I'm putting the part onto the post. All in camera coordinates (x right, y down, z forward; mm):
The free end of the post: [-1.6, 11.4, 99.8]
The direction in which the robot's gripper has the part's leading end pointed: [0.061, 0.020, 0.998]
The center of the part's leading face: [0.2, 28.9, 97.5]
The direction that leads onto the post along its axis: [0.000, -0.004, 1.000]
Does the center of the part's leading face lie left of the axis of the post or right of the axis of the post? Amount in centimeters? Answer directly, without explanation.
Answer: Right, 0.2 cm

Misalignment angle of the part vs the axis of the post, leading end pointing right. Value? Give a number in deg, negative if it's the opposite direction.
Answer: 3

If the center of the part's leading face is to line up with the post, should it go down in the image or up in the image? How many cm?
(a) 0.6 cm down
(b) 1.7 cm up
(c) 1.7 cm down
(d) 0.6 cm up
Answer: b

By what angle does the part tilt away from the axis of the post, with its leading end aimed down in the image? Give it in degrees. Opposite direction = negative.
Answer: 1
